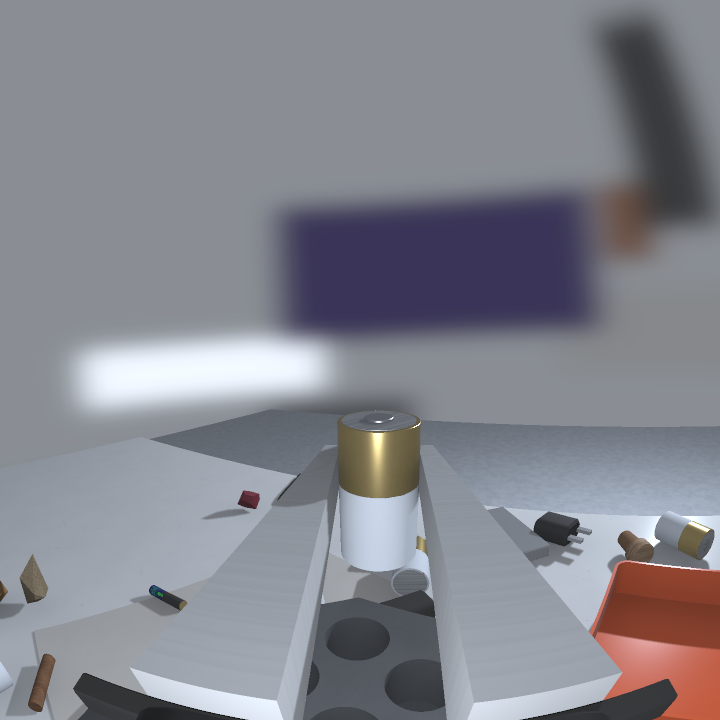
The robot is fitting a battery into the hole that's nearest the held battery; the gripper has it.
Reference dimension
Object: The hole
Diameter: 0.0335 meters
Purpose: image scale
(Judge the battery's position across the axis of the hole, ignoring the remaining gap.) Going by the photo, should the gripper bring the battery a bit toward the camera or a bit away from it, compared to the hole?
A bit away from the camera, 1.9 mm.
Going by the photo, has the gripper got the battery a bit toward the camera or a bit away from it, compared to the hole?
A bit toward the camera, 1.9 mm.
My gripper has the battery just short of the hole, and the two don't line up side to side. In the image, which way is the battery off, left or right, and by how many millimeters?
Right, 10.1 mm
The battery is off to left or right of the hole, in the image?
Right
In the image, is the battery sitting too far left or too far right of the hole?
Right
